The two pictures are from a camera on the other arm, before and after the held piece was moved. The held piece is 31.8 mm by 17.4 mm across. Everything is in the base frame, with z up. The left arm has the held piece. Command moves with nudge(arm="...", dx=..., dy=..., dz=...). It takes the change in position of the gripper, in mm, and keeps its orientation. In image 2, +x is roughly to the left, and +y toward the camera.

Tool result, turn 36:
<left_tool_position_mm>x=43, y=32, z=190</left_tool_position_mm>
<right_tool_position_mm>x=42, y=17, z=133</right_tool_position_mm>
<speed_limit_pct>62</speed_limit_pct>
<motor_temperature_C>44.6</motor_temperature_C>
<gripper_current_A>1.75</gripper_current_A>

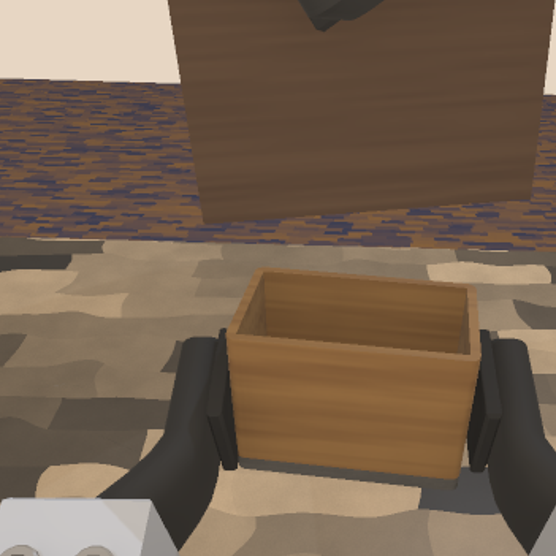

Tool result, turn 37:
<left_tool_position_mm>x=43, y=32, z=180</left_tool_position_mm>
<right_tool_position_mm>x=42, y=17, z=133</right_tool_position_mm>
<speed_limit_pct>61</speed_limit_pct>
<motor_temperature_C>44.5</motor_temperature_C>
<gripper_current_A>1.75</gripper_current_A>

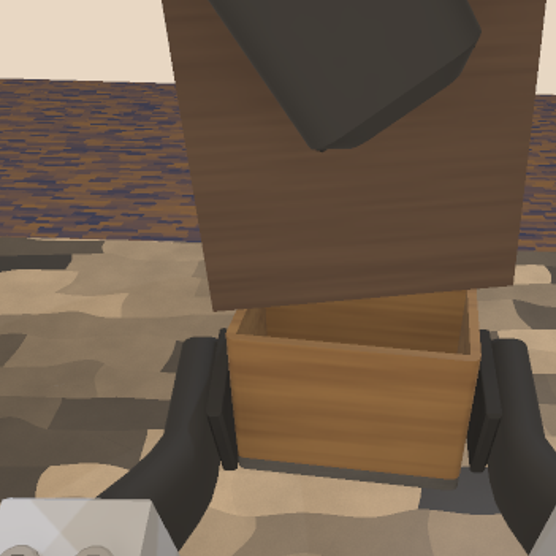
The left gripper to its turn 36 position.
nudge(arm="left", dx=0, dy=0, dz=10)
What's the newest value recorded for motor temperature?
44.5 C
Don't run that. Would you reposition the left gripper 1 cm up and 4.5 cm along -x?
nudge(arm="left", dx=-45, dy=0, dz=10)
